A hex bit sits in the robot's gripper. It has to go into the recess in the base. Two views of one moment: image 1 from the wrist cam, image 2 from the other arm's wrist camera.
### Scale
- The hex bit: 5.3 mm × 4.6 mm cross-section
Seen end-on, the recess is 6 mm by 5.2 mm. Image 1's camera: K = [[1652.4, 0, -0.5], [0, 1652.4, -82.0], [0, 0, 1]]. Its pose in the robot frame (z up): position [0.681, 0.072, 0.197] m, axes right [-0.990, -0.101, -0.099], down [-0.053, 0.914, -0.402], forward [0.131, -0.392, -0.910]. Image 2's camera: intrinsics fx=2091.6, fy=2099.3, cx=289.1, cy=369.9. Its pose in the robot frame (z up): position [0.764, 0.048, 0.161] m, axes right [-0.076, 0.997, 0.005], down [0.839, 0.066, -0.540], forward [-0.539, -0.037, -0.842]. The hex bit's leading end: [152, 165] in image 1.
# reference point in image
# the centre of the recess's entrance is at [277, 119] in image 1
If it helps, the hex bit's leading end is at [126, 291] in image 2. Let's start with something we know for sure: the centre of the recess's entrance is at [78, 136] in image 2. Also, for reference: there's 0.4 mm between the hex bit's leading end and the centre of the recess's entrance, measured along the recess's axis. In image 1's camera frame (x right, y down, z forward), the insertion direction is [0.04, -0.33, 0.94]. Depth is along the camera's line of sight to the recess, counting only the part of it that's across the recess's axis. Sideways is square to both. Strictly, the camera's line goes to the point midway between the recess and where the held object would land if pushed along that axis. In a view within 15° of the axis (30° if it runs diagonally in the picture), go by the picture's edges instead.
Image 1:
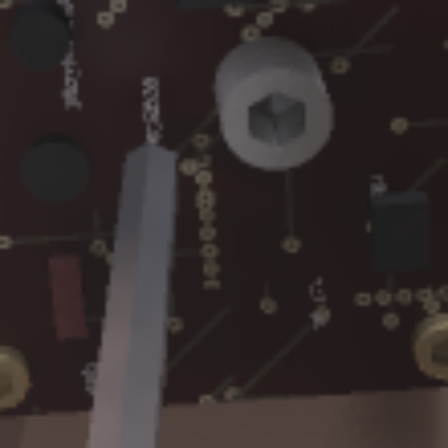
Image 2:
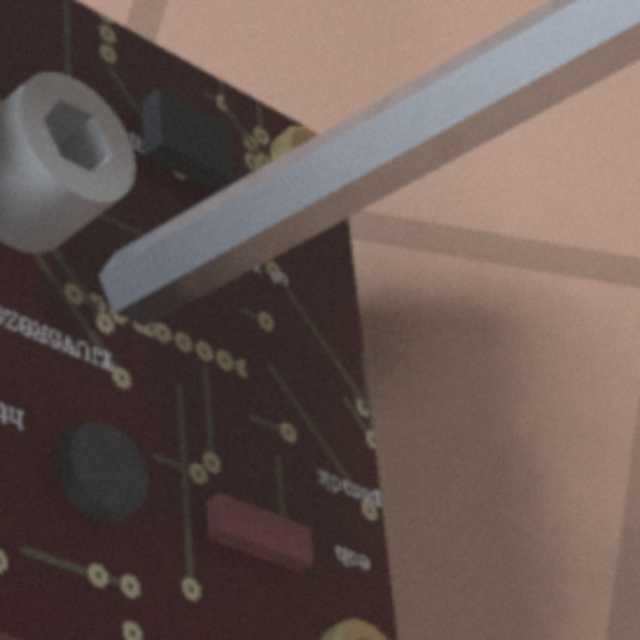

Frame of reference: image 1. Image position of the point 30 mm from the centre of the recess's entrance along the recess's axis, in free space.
[326, 300]
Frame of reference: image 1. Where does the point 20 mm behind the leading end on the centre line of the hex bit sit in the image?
[140, 287]
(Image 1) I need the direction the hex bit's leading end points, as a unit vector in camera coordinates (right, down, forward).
[0.14, -0.36, 0.92]
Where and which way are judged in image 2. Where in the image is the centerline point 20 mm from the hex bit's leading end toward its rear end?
[344, 169]
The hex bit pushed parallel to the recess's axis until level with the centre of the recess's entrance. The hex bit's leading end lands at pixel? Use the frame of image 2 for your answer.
[123, 294]
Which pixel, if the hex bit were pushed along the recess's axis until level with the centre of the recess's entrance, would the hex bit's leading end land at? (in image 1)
[152, 163]
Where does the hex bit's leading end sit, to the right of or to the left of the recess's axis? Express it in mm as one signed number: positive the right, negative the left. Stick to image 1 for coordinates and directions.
-11.9
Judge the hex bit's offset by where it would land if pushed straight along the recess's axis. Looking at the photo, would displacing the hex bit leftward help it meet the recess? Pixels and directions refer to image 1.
No
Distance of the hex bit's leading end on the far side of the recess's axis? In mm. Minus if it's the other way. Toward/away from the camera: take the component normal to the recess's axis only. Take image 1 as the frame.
2.2
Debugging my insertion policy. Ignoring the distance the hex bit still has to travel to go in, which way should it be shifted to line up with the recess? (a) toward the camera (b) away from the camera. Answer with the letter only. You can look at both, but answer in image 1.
a
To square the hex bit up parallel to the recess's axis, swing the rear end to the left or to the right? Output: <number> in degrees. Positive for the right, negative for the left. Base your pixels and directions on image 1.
6
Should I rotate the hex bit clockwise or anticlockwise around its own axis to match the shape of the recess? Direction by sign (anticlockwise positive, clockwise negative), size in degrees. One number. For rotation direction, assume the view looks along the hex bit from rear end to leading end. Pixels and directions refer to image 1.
0
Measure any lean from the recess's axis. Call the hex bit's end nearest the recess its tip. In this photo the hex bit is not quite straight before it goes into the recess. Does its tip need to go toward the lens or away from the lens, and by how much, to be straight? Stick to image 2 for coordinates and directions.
Toward the lens, 4°
